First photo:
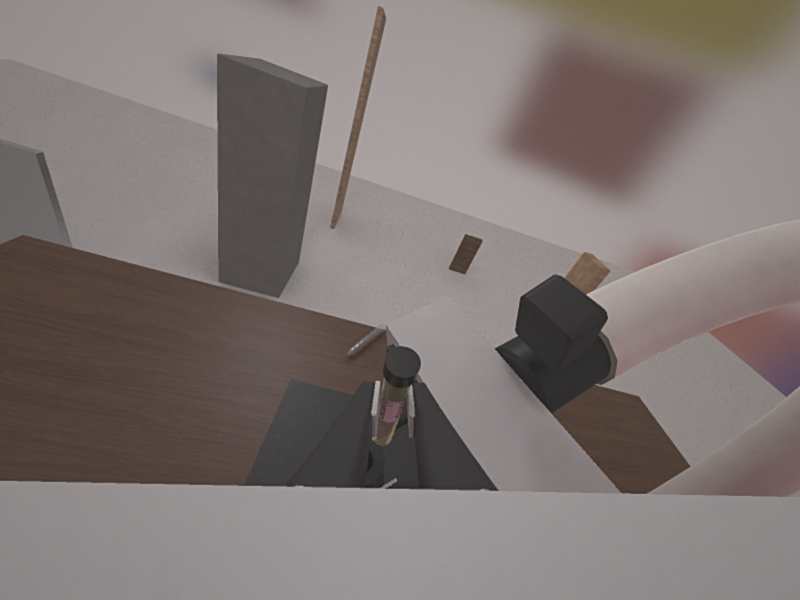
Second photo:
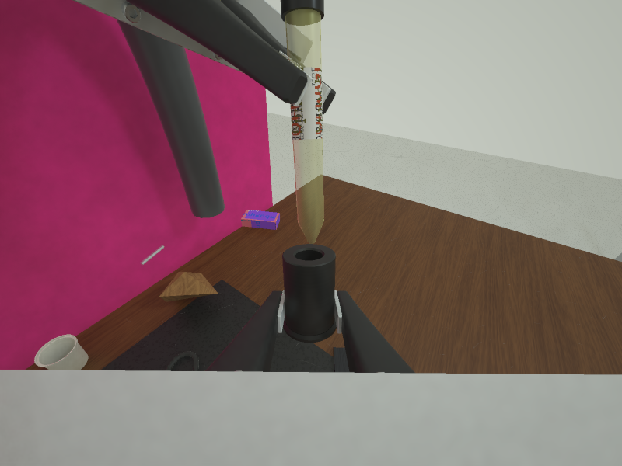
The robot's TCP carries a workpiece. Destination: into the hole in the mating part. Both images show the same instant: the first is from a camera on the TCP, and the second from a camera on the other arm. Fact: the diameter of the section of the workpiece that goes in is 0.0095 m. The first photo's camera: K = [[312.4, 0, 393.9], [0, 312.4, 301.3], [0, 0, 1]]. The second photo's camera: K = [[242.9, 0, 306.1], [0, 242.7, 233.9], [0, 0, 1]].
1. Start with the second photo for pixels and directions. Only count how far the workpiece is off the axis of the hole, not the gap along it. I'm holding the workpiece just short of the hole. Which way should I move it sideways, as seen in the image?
Left.
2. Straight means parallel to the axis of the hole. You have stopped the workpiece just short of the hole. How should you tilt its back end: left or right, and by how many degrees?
Right, 1.5°
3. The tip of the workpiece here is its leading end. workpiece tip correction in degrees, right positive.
-1.5
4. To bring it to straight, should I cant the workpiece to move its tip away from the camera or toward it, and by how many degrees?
Tip toward the camera, 3.2°
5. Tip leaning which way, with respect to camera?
Away from the camera.
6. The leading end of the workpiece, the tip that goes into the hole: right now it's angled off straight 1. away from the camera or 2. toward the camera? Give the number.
1
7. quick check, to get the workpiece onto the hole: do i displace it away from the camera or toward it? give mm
away from the camera, 10.7 mm
